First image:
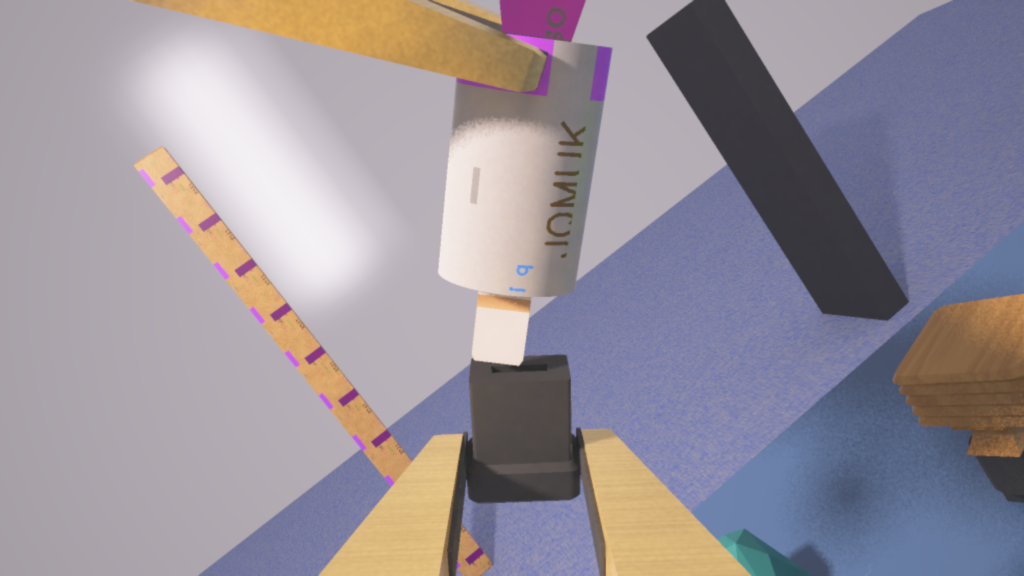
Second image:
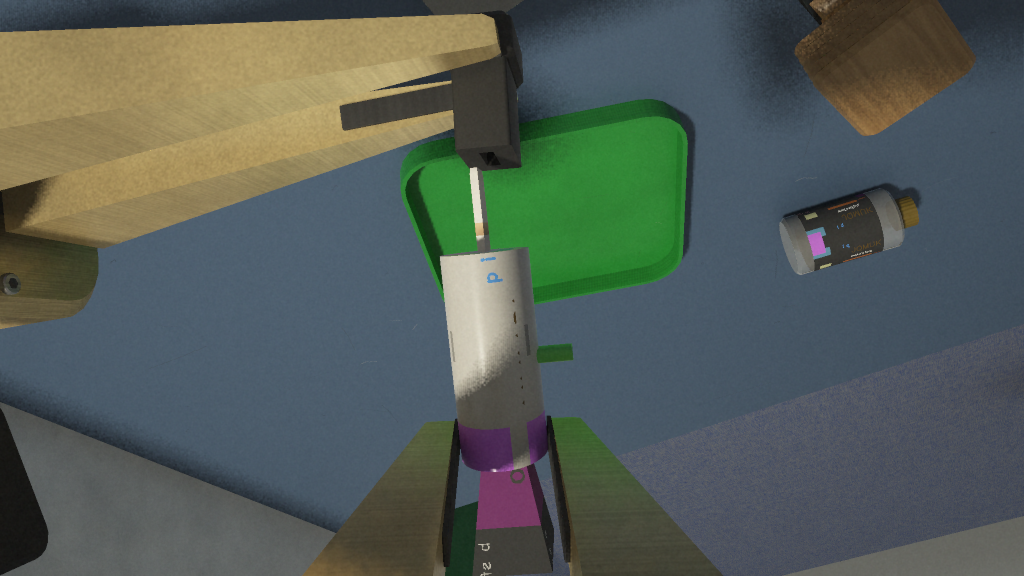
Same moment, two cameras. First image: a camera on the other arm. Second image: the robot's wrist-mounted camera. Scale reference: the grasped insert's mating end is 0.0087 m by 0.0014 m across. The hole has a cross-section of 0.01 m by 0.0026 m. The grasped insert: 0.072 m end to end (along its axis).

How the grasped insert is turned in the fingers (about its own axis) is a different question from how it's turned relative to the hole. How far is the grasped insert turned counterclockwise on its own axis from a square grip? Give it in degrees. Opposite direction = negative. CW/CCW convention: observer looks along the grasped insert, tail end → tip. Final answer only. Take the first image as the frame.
5

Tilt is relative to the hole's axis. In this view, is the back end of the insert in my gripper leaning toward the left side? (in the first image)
No

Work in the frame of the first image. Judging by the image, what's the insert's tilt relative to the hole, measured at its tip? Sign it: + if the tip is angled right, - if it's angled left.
-9°

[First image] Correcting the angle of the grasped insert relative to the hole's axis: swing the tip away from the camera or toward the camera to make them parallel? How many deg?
Away, 1 deg

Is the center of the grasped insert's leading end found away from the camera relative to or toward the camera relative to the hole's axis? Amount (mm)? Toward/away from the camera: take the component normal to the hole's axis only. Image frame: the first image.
Toward, 2.1 mm

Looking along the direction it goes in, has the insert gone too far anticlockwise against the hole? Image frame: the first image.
No

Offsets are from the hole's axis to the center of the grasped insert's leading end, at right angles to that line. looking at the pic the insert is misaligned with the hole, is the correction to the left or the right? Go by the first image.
to the right

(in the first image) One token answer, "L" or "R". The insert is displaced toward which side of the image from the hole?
L
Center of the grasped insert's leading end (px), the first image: (496, 361)
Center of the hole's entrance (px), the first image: (519, 368)
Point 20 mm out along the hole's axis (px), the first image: (515, 259)
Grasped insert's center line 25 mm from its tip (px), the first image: (514, 219)
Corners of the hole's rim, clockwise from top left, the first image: (491, 366), (547, 364), (548, 370), (490, 372)
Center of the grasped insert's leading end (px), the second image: (476, 169)
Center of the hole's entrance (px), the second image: (490, 159)
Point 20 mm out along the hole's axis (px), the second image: (496, 265)
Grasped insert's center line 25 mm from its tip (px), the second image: (490, 305)
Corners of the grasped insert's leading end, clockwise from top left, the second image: (469, 168), (476, 167), (481, 170), (475, 171)
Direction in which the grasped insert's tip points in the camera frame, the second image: [-0.10, -0.99, -0.08]
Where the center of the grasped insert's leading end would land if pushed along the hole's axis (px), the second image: (475, 155)
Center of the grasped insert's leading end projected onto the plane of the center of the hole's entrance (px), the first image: (497, 375)

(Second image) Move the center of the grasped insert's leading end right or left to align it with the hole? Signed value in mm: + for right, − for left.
2.7

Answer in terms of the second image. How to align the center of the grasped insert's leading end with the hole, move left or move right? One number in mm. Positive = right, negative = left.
2.7

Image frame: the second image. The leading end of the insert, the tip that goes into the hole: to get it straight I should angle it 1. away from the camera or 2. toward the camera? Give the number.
1
